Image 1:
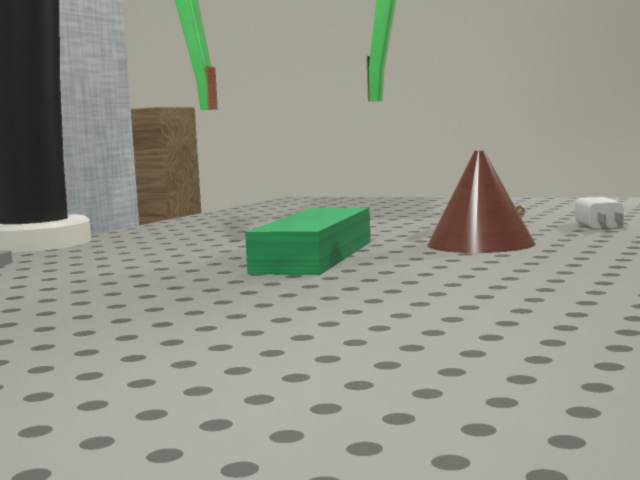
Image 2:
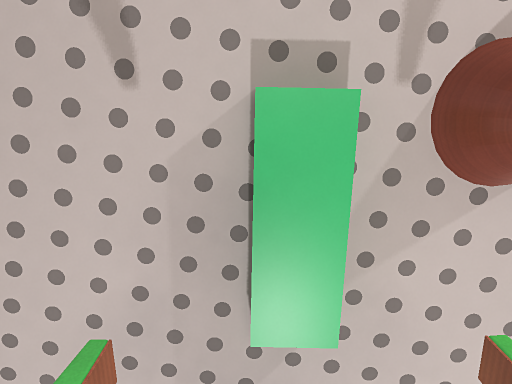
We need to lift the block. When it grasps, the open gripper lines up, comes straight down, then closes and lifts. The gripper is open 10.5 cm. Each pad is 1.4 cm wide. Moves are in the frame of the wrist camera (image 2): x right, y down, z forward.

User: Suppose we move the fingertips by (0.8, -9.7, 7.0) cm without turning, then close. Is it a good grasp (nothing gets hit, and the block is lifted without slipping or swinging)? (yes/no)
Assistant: yes

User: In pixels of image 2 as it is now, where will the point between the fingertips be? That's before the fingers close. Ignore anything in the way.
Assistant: (297, 89)

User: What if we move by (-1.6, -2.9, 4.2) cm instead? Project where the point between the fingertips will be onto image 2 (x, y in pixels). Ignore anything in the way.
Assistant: (244, 238)

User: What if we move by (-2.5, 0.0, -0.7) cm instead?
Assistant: (207, 371)
